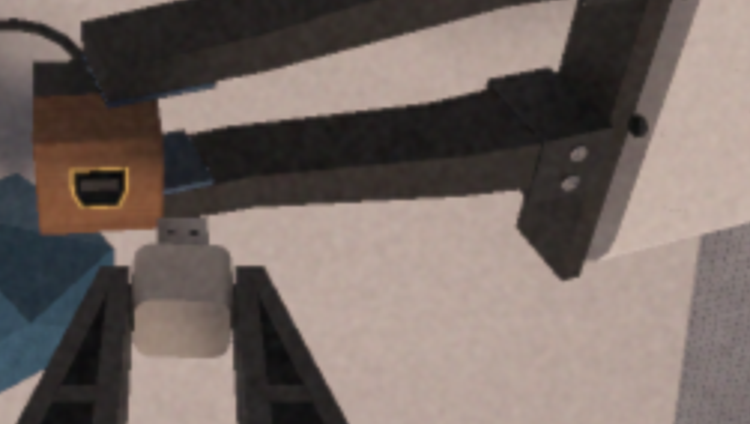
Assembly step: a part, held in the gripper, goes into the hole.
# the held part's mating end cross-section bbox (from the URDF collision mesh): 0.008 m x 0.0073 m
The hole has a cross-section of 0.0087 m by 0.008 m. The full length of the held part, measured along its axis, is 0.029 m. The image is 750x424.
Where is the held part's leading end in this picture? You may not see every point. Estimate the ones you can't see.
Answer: x=182, y=238
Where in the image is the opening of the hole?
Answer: x=99, y=188
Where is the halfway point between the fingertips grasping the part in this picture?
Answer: x=182, y=304
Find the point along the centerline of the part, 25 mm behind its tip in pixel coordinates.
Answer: x=182, y=314
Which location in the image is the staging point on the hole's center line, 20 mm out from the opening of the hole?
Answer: x=104, y=270
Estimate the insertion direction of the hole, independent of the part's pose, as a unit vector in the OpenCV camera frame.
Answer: [-0.09, -0.62, 0.78]
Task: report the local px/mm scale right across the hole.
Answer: 5.9
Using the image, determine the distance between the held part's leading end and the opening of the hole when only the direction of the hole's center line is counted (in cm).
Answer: 1.51 cm
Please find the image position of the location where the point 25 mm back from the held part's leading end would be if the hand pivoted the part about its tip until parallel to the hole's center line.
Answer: x=198, y=357
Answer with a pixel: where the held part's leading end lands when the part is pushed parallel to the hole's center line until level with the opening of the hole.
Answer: x=173, y=178
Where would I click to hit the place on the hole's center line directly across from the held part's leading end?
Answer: x=103, y=249
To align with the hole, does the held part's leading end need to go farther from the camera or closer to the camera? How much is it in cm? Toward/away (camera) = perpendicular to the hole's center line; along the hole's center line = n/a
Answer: Farther, 0.07 cm
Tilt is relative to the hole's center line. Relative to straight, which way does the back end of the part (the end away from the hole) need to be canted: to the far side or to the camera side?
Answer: Far side
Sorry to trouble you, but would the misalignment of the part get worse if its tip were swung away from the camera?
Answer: Yes
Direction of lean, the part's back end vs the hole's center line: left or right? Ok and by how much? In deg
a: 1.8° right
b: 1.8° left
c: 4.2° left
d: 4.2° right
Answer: c
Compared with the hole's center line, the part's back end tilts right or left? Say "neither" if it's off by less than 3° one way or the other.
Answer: Left
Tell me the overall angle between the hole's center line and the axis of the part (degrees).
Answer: 19.0°
